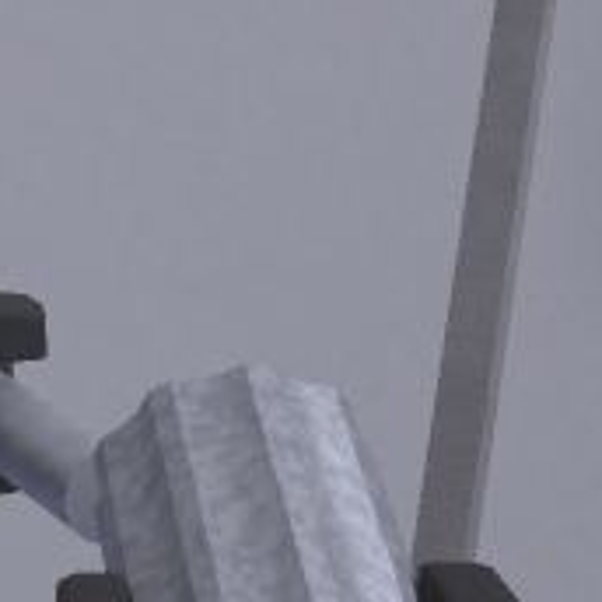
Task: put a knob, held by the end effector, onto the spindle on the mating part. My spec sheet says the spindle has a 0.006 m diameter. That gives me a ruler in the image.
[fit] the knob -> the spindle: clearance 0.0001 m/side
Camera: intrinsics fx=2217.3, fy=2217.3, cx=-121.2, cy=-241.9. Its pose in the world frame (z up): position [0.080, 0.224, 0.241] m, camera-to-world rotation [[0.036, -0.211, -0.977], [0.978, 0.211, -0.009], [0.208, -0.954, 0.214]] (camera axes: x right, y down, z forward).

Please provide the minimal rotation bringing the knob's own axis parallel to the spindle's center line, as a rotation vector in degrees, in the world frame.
[10, -31, 4]

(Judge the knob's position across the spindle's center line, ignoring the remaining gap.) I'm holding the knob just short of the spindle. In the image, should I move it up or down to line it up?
down

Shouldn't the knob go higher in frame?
No

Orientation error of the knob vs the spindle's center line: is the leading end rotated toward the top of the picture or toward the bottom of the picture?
up

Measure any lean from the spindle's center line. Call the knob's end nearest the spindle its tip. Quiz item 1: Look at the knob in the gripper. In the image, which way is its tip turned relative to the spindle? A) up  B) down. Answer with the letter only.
A

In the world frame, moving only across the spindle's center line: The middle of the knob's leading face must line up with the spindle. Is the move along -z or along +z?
-z

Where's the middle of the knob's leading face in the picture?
(229, 467)

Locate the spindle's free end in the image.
(108, 497)

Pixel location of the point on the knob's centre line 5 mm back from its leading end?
(247, 535)

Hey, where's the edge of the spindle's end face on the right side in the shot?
(150, 493)

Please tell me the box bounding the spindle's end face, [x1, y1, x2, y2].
[65, 450, 150, 544]

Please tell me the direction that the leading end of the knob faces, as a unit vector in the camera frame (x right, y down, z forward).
[-0.06, -0.47, 0.88]

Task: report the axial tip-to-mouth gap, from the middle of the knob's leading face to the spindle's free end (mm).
18 mm

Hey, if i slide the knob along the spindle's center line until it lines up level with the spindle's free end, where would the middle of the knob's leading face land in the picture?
(104, 393)

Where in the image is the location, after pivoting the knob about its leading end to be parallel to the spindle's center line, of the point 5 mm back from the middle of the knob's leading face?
(270, 491)
